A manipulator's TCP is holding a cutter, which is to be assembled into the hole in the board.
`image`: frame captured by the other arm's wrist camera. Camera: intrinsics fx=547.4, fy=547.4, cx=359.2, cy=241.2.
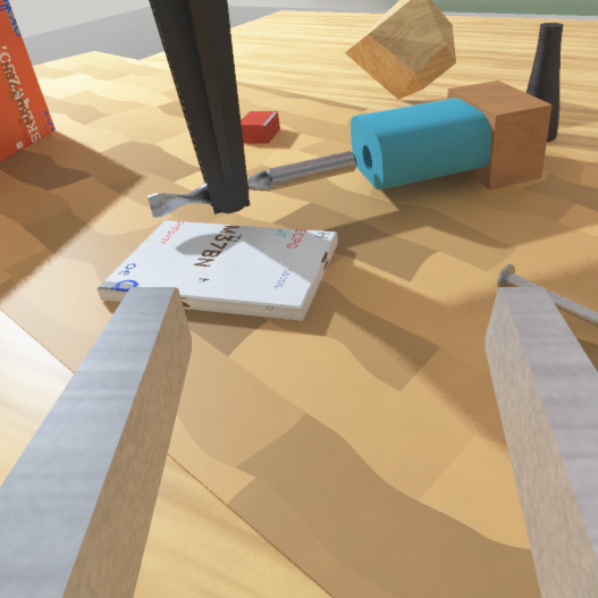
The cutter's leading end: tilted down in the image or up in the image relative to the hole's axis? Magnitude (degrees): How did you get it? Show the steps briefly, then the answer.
Leading end at (353,160)
50 mm back along its center line: (237,187)
If it were straight, that would be at (235,184)
The difference has a component of 3.4 px down in the image
At about 2.55 px/mm, that's 3.4 / 2.55 = 1.3 mm
Its tail end leans asin(1.3 / 50) = 1° that way, so its leading end points up in the image
Answer: Up, 1°
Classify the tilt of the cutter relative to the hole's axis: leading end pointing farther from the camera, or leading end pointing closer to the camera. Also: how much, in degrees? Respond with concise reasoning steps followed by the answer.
If it were straight, the cutter would be seen about 73° from end-on
It's seen about 70° from end-on
Its tail end leans 73 - 70 = 3° closer to the camera, so its leading end points farther from the camera
Answer: Farther, 3°
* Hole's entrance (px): (367,158)
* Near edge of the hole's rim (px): (371,157)
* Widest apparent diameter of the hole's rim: 27 px
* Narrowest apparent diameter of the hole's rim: 8 px
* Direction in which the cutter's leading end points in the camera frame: [0.91, -0.26, 0.31]
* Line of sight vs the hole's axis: 72°
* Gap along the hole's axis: 6.3 mm
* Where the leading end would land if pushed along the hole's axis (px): (367,157)
